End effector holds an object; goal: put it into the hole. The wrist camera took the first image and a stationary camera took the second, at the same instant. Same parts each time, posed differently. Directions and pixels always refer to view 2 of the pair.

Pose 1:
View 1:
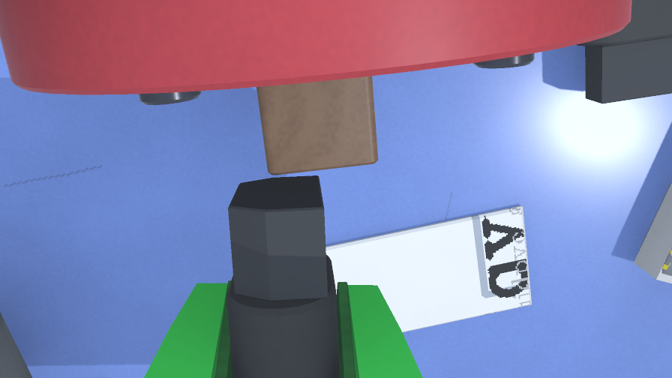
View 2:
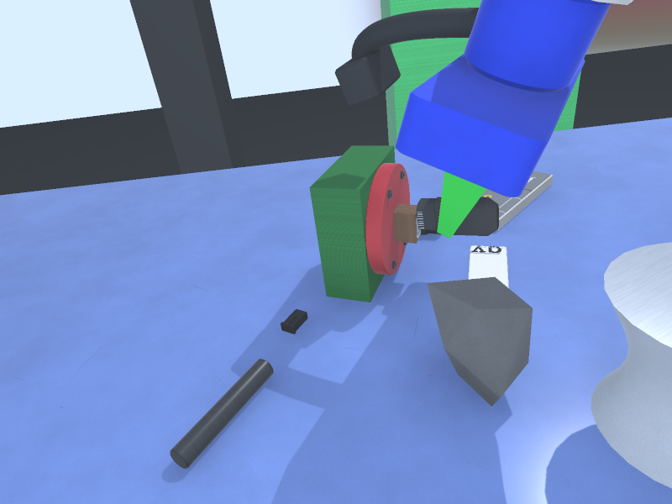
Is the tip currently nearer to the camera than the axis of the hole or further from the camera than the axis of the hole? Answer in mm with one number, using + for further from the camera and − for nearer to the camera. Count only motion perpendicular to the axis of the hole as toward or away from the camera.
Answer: -10.6

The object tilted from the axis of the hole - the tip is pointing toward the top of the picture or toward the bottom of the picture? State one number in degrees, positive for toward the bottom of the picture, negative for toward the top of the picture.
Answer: +3

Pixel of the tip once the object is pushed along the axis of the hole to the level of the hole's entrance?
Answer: [416, 215]

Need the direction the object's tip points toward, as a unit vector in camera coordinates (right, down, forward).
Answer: [-0.89, -0.05, 0.46]

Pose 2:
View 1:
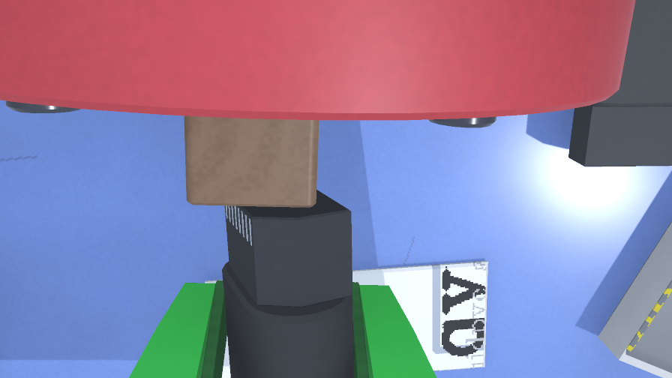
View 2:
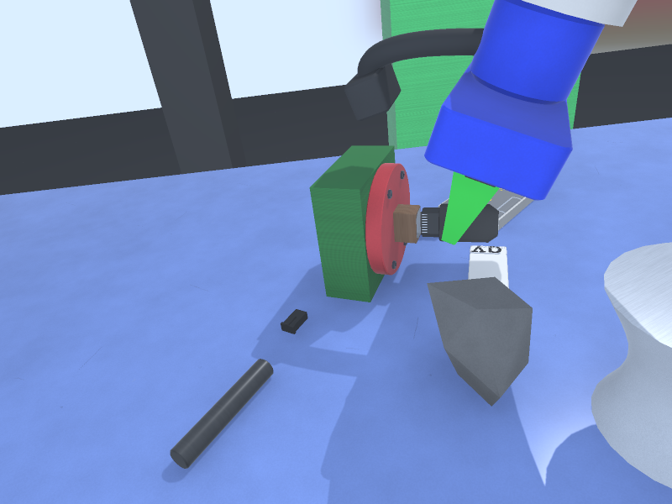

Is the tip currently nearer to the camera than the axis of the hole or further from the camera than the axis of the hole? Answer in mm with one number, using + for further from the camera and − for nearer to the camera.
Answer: +2.6

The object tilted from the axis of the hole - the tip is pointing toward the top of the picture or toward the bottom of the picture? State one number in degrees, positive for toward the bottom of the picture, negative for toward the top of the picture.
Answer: +3

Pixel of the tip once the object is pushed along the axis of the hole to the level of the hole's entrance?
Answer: [419, 222]

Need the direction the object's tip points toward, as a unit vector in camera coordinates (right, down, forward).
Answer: [-0.94, -0.04, 0.33]

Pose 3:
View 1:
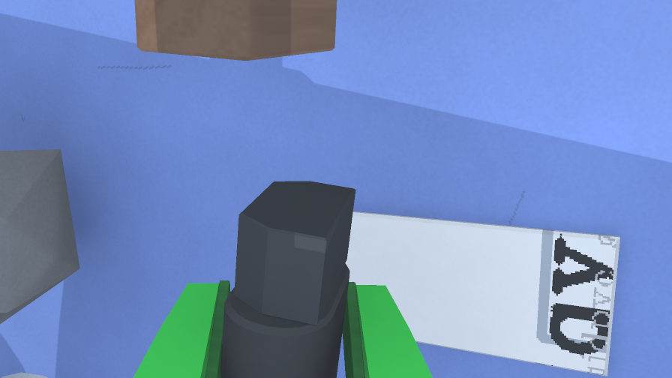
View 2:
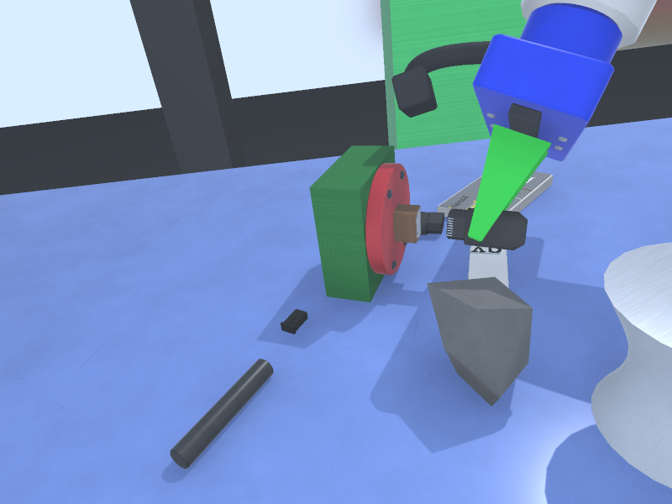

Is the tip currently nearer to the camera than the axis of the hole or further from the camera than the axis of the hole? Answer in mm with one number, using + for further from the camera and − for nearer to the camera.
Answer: +7.4

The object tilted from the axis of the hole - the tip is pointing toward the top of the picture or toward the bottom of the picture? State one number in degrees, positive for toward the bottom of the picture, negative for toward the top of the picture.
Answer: -2

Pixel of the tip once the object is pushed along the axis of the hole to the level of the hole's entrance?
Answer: [420, 222]

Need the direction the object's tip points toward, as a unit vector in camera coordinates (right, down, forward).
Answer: [-0.90, -0.13, 0.42]

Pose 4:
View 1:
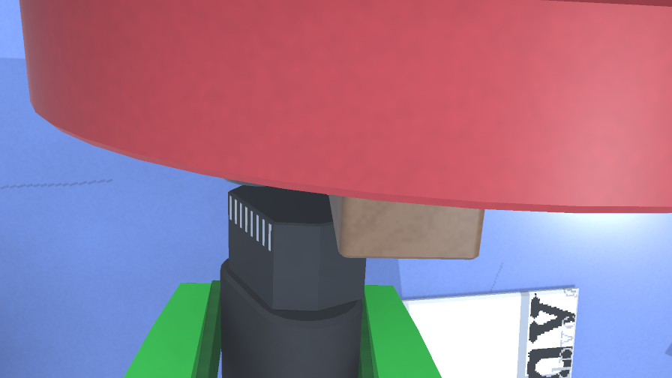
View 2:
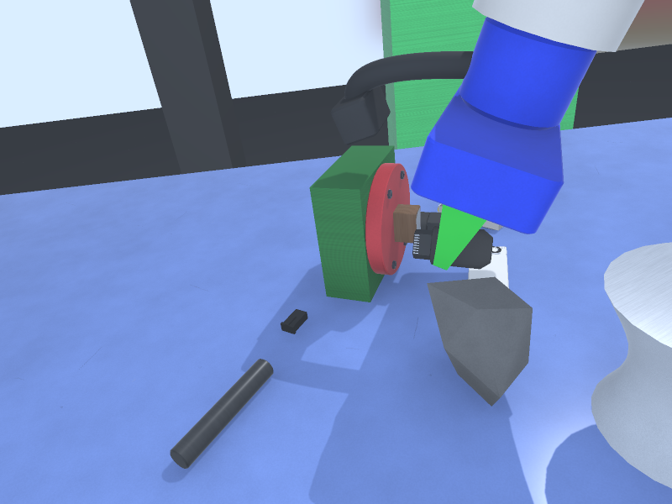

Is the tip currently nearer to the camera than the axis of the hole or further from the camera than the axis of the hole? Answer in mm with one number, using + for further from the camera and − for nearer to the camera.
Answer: -7.1

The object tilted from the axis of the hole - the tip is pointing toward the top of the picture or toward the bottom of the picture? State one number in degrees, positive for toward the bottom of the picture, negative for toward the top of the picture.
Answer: 0

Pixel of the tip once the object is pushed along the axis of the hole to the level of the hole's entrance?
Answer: [414, 243]

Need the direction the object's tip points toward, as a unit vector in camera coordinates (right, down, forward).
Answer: [-0.93, -0.09, 0.37]

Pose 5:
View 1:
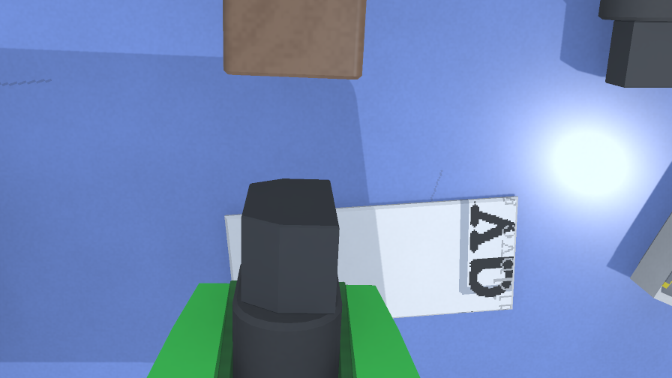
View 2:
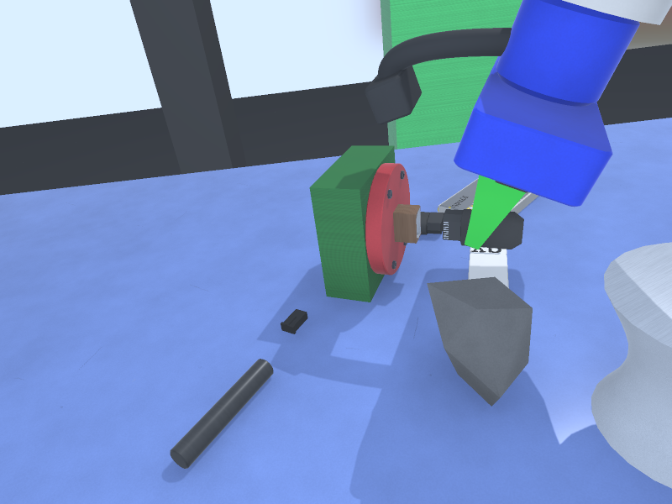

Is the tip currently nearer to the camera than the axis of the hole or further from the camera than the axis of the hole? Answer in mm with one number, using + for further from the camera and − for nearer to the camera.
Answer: 0.0

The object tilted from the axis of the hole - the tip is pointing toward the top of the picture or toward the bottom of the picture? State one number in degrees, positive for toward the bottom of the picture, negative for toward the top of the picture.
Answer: 0

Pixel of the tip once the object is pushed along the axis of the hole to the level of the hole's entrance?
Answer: [418, 224]

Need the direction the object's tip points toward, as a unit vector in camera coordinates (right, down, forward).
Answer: [-0.92, -0.09, 0.37]

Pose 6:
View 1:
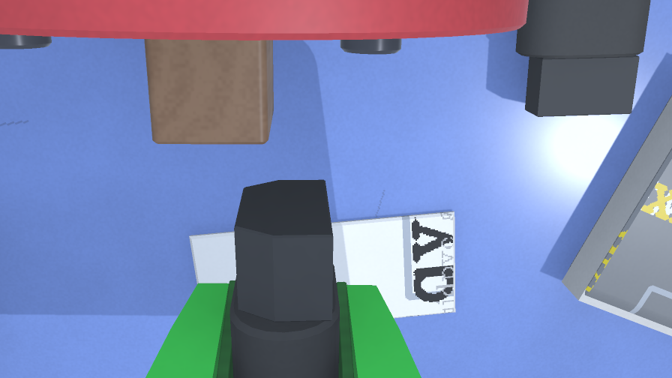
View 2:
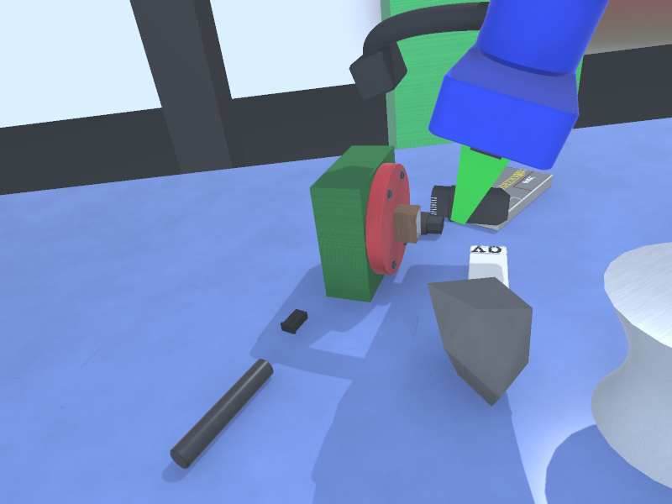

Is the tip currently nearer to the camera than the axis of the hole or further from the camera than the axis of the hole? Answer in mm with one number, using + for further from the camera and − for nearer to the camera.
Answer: +2.7

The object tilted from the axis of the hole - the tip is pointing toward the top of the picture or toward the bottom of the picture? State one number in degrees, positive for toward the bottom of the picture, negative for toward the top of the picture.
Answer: -1

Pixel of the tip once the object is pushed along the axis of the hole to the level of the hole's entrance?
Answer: [421, 201]

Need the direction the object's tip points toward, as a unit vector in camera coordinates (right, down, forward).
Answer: [-0.93, -0.11, 0.35]
